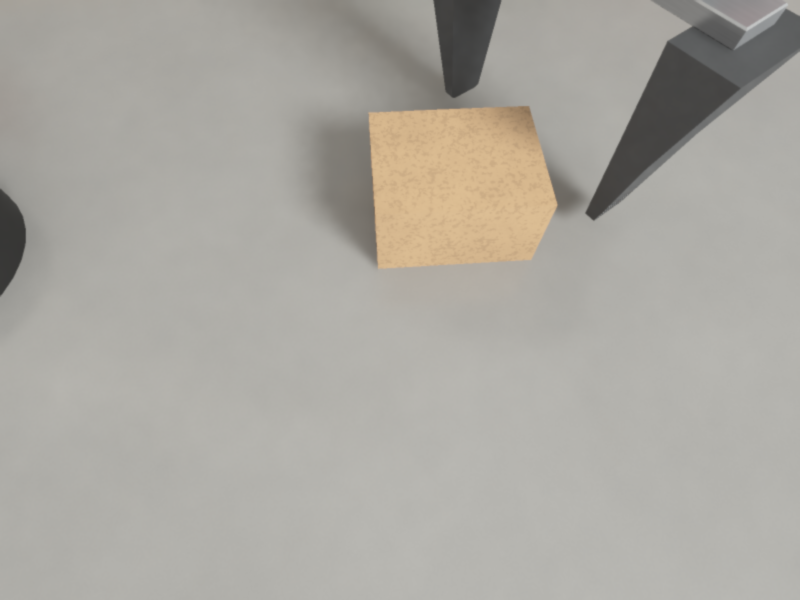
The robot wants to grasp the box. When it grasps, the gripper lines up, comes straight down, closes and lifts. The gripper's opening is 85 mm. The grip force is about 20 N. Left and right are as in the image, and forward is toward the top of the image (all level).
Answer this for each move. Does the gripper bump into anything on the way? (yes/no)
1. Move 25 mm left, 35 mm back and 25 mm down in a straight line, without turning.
yes
